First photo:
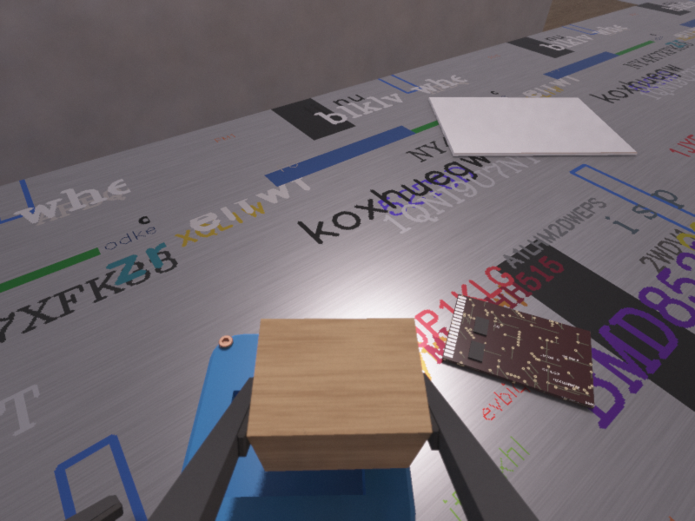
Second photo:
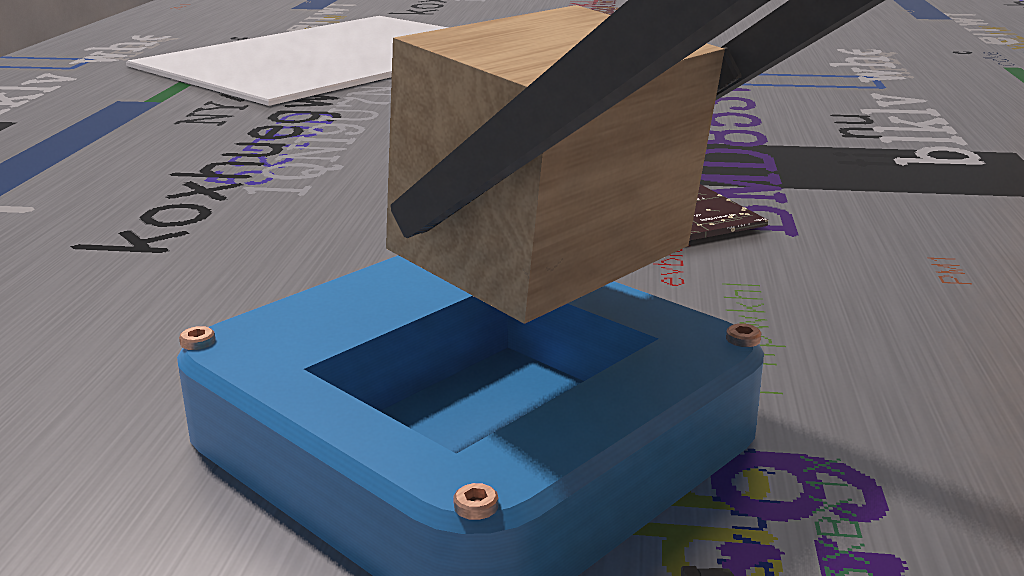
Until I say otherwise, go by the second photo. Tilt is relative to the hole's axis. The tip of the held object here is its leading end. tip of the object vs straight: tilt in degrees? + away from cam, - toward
+4°

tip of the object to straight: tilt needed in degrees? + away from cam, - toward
-4°

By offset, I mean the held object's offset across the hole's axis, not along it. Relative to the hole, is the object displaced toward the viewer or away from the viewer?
Away from the viewer

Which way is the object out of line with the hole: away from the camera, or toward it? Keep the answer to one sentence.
It is out of line away from the camera.

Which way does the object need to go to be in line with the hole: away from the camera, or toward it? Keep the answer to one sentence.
It needs to go toward the camera.

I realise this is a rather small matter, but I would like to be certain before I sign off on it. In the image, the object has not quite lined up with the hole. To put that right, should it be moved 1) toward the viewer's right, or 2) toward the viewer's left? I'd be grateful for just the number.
2

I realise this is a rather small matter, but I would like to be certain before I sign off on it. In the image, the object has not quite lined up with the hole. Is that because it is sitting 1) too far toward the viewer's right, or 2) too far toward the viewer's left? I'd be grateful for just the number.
1

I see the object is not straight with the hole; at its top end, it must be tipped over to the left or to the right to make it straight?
It must be tipped to the left.
